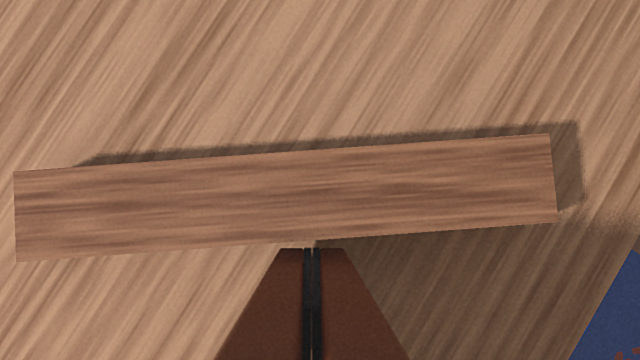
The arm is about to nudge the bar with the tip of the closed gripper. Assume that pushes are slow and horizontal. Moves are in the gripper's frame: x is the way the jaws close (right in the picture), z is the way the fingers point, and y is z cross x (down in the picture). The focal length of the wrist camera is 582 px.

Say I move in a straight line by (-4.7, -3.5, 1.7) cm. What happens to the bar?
It slides, and turns clockwise by about 25° (seen from above).
